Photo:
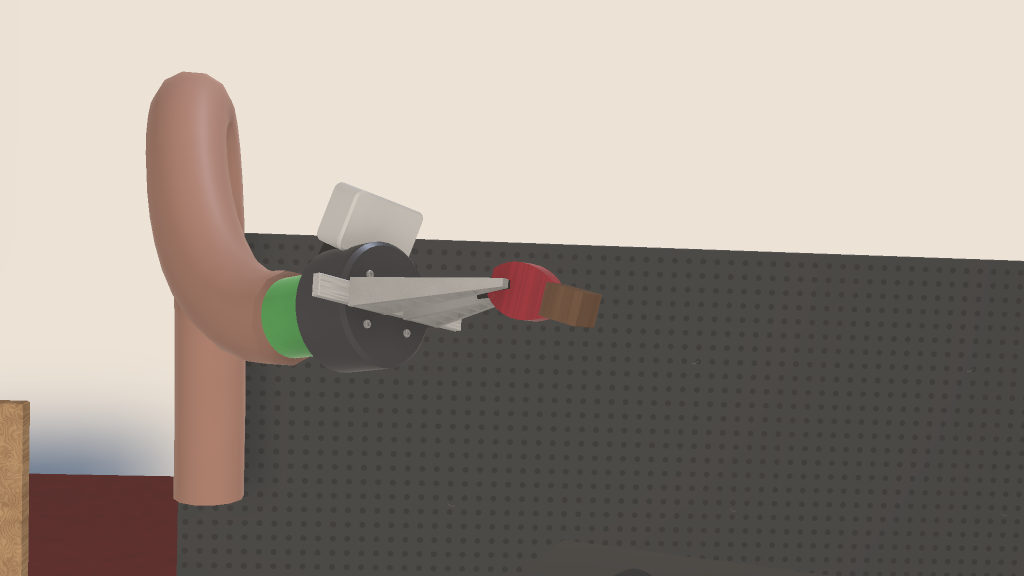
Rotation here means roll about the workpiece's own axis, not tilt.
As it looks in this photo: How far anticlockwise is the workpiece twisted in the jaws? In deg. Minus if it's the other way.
6
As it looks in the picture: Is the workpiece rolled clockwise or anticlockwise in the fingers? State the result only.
anticlockwise
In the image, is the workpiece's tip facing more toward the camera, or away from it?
toward
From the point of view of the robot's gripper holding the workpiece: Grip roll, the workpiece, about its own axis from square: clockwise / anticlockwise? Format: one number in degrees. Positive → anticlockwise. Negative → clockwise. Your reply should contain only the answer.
-6
